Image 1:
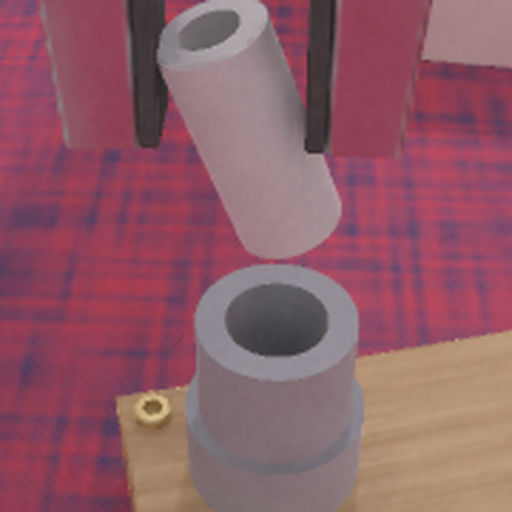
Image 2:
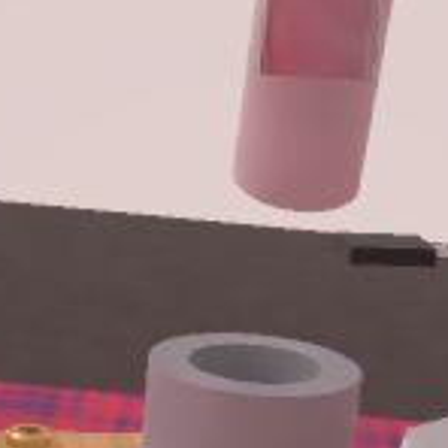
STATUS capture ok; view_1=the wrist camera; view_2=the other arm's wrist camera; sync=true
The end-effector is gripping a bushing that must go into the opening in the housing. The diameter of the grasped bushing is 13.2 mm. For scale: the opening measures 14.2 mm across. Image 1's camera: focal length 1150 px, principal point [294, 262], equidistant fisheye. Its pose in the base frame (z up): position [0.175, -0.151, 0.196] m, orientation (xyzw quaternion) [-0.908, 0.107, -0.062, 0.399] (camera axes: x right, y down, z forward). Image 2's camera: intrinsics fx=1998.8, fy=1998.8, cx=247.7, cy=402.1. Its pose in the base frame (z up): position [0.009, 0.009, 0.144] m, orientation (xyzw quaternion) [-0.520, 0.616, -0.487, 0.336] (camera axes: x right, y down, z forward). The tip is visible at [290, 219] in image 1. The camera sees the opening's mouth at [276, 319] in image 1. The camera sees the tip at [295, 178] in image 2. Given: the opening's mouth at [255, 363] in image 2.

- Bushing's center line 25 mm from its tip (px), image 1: [221, 59]
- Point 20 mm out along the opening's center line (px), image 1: [279, 205]
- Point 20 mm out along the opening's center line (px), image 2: [273, 175]
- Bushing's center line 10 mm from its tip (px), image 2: [309, 91]
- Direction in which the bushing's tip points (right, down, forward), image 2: [-0.12, 0.80, 0.59]
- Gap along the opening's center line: 20 mm
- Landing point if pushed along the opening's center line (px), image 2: [277, 361]
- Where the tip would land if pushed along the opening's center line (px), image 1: [286, 331]
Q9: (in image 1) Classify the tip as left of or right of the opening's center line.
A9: Right
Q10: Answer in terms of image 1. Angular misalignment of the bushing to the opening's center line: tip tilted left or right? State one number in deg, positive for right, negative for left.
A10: 19
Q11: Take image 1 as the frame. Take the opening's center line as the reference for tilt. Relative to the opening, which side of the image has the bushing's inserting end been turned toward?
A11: Right
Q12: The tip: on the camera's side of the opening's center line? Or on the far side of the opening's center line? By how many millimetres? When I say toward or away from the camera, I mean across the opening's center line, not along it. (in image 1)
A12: Camera's side, 2 mm
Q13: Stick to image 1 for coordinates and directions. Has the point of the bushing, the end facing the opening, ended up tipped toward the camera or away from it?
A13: Away from it
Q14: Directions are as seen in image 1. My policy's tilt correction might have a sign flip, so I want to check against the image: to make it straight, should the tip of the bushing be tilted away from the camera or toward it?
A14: The tip should be tilted toward the camera.
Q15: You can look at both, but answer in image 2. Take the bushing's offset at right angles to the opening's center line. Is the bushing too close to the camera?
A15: No.
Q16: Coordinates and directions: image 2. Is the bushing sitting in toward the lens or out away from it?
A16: out
